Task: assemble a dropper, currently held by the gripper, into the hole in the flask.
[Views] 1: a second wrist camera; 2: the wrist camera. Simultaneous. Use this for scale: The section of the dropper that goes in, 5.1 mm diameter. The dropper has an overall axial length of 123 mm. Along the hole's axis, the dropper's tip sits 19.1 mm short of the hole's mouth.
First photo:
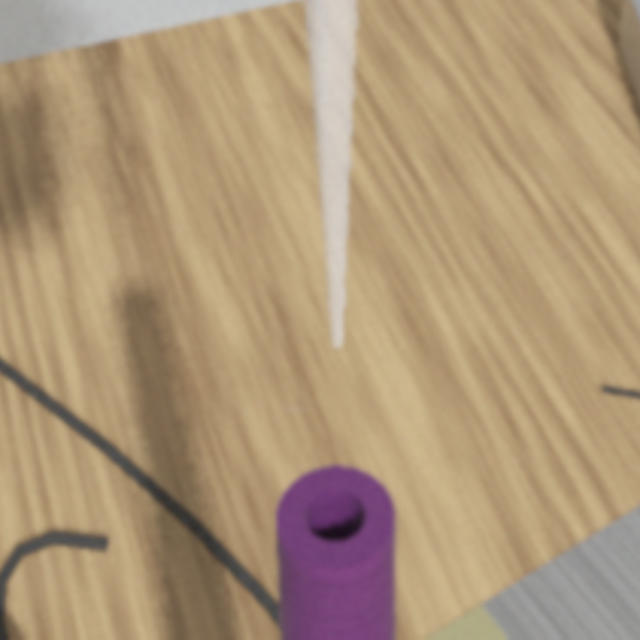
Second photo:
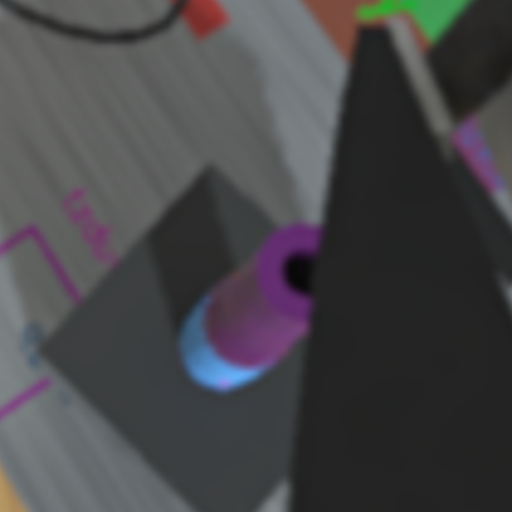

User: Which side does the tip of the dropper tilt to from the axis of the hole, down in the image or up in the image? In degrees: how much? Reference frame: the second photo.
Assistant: 0°
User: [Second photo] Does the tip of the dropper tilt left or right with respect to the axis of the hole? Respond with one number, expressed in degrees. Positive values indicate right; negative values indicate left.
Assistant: 0
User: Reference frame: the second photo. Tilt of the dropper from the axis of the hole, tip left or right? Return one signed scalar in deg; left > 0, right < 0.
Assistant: 0
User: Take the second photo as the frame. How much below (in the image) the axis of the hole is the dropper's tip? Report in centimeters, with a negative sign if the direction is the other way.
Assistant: -0.5
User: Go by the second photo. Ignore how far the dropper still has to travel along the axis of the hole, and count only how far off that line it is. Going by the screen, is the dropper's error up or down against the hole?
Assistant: The error is up on the screen.
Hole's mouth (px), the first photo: [335, 515]
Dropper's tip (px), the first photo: [336, 343]
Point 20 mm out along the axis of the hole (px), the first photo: [332, 375]
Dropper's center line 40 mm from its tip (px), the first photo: [331, 19]
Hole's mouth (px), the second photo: [305, 271]
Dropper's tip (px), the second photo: [325, 211]
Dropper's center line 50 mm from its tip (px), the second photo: [400, 134]
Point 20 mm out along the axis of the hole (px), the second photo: [327, 253]
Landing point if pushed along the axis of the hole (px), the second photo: [305, 232]
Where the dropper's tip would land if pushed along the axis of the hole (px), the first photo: [339, 475]
